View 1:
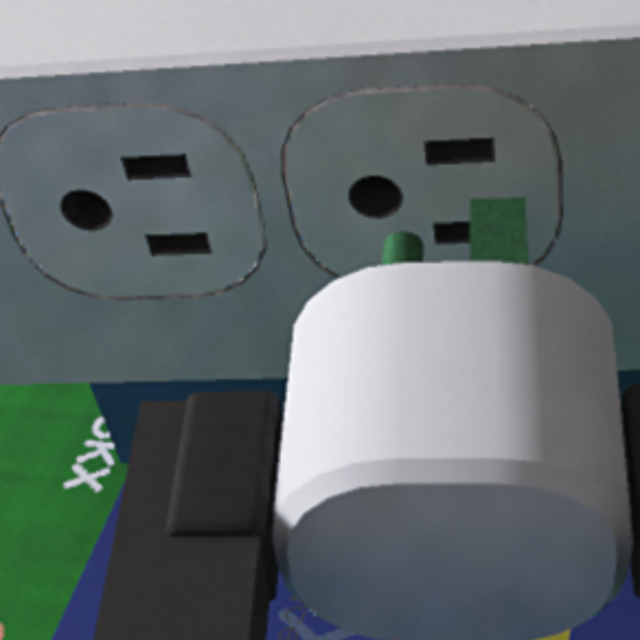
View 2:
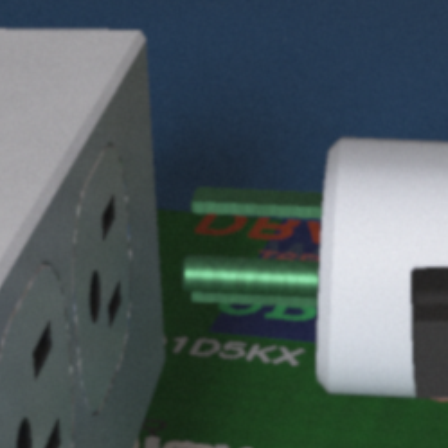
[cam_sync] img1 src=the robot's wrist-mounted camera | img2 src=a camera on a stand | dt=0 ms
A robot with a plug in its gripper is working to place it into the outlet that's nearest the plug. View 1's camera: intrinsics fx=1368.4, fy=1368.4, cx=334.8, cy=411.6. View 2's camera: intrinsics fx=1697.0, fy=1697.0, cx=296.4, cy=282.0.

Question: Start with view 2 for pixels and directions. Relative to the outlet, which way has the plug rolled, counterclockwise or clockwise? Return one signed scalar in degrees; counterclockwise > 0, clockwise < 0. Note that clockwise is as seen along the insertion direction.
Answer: -4
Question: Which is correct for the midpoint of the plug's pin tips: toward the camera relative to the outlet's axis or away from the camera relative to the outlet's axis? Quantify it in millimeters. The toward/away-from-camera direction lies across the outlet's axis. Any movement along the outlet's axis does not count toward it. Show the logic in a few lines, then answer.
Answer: View 2: leading end at (188, 257), outlet at (104, 277)
View 1: leading end at (453, 242), outlet at (422, 195)
Let g be the gap along the axis, d the offset away from view 2's camera, and s the offset downward in view 2
s ≈ -2.9 mm
In view 2 it looks 11.0 mm out along the axis: 0.98 g + 0.21 d = 11.0
In view 1 it looks 4.2 mm across the axis (right is positive): 0.96 d - 0.26 s = 4.2
Solving: g = 10.5 mm, d = 3.6 mm
Answer: Away, 3.6 mm
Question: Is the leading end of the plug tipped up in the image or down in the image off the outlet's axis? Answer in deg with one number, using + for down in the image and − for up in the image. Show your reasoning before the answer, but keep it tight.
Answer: Leading end at (188, 257)
20 mm back along its center line: (339, 264)
If it were straight, that would be at (339, 260)
The difference has a component of 3.5 px down in the image
At about 7.6 px/mm, that's 3.5 / 7.6 = 0.5 mm
Its back end leans asin(0.5 / 20) = 1° that way, so its leading end points up in the image
Answer: -1
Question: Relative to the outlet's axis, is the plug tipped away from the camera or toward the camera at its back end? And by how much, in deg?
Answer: Away, 3°
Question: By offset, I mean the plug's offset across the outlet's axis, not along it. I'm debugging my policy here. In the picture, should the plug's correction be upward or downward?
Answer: Downward
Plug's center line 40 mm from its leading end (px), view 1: (451, 518)
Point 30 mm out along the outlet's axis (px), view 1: (406, 368)
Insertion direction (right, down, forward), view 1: [0.10, -0.74, 0.66]
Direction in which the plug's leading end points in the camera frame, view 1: [0.06, -0.77, 0.64]
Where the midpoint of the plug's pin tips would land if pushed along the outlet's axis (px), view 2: (110, 255)
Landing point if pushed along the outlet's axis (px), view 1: (457, 186)
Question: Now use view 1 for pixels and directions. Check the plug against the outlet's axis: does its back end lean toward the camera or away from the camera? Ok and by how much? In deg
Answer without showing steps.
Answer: Away, 2°
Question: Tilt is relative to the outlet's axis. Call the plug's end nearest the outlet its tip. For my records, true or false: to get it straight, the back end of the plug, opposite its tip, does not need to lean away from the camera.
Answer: True
